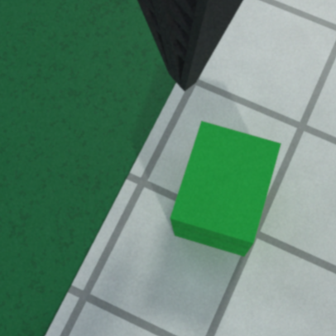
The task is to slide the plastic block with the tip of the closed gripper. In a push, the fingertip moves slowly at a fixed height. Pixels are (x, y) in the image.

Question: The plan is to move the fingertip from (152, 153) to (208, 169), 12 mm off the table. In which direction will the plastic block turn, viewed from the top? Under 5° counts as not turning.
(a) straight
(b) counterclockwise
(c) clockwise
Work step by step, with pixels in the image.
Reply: In the image, it goes mostly right.
The center of mass is at (224, 192). Projected to the push's height, it's at (223, 197).
The push's line passes above the center of mass.
Pushing right, above the center of mass, turns it clockwise.
Answer: c
